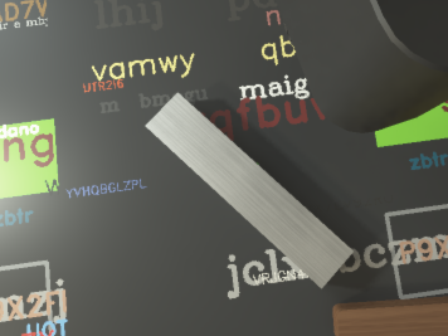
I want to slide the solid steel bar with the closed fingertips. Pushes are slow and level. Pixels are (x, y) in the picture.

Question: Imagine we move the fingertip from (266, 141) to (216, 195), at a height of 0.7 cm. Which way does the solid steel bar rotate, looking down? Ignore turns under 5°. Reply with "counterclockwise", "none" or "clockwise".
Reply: counterclockwise
